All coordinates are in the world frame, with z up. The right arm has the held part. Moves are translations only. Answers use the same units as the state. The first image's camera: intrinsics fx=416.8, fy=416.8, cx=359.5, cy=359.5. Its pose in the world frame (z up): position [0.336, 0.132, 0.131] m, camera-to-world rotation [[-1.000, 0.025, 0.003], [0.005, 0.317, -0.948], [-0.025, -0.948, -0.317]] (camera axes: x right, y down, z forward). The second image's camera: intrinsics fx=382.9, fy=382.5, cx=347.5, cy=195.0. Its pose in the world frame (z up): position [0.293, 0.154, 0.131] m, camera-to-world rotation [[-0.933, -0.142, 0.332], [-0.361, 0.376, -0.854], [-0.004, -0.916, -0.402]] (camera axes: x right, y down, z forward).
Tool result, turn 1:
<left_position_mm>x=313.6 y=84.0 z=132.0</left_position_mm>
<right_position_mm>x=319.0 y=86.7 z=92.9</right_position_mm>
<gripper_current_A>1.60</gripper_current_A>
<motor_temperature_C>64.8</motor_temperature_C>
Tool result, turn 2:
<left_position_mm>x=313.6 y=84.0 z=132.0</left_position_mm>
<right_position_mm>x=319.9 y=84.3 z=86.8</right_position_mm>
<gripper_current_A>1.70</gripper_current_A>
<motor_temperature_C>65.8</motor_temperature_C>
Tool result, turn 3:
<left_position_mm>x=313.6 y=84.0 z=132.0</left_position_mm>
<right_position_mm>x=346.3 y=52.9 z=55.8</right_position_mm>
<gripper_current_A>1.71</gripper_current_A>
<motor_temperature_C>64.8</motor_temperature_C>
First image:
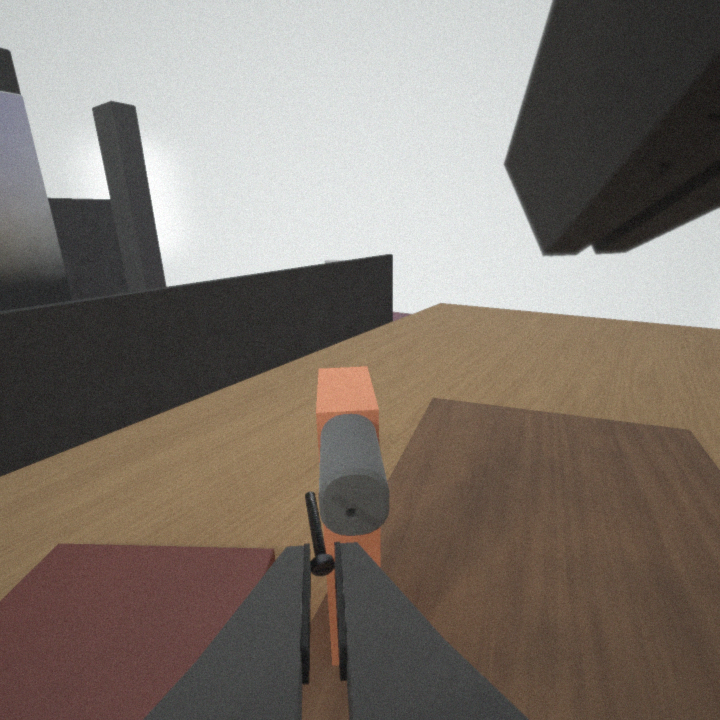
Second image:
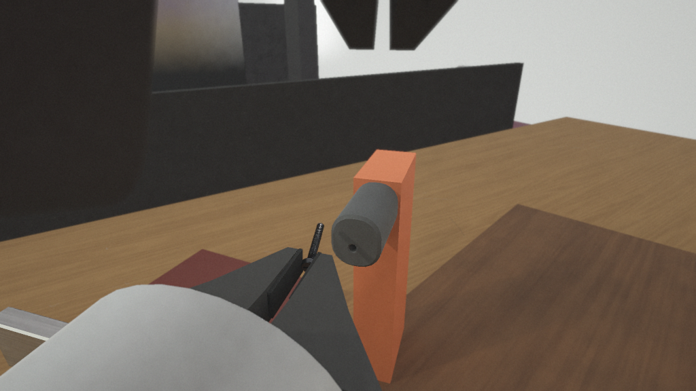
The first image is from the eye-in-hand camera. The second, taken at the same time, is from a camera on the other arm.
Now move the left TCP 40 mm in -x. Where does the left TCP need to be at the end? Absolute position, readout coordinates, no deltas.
x=273.6 y=84.0 z=132.0
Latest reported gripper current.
1.71 A
